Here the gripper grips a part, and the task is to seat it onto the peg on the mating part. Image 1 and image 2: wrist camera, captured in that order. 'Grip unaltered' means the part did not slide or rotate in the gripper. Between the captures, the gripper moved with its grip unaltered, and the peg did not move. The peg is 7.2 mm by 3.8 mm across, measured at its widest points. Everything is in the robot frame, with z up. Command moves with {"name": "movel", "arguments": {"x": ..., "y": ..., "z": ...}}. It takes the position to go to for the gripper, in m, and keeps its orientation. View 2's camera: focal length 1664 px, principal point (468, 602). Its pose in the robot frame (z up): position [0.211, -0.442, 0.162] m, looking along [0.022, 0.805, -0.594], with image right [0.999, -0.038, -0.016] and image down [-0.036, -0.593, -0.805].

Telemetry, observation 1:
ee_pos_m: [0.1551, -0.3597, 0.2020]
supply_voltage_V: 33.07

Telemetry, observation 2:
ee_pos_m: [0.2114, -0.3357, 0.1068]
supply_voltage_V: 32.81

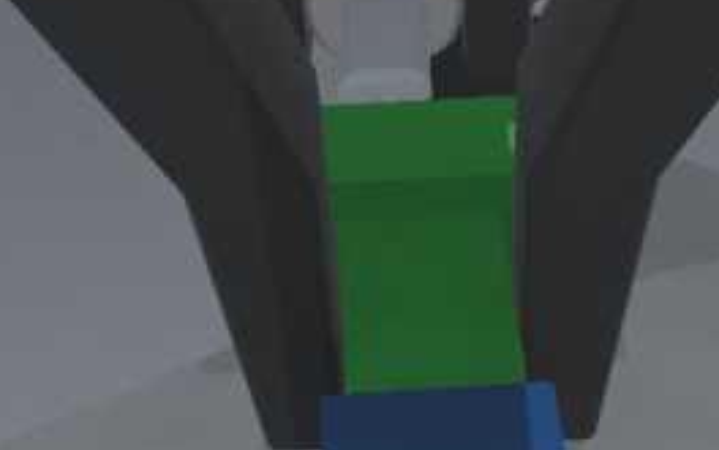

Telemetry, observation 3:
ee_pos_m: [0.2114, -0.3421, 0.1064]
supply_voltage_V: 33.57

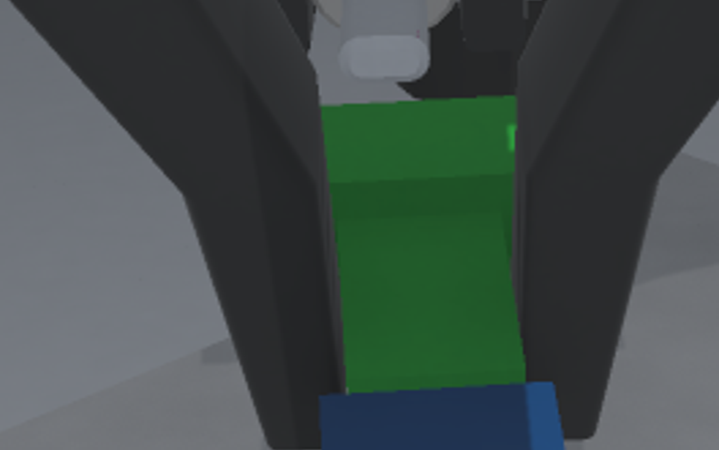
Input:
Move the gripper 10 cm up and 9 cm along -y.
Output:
{"name": "movel", "arguments": {"x": 0.2114, "y": -0.4321, "z": 0.2064}}
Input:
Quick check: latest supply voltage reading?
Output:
33.57 V
